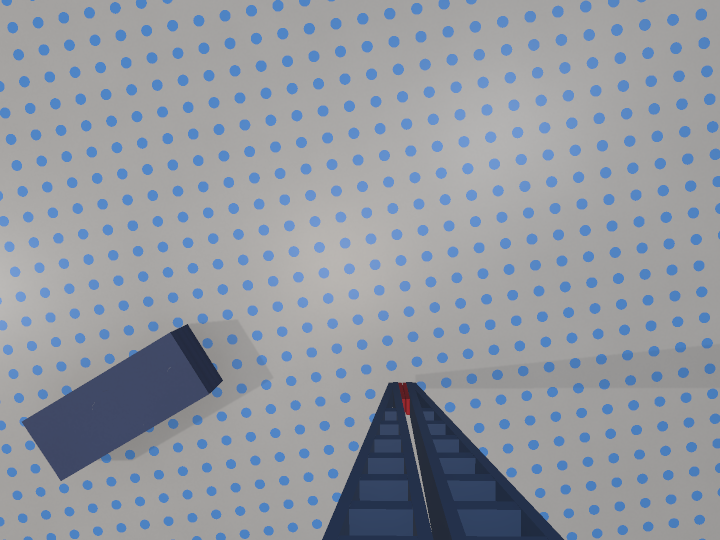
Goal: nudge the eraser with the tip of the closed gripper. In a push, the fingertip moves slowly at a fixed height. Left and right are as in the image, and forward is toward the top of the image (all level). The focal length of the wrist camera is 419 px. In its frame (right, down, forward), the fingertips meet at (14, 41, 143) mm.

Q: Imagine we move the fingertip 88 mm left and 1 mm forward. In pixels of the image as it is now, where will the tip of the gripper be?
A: (146, 383)

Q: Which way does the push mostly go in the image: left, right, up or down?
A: left

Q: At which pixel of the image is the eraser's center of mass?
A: (126, 400)

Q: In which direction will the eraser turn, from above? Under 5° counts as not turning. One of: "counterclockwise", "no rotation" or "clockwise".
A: counterclockwise

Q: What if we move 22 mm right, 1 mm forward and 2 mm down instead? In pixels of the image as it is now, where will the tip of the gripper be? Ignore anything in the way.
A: (466, 386)
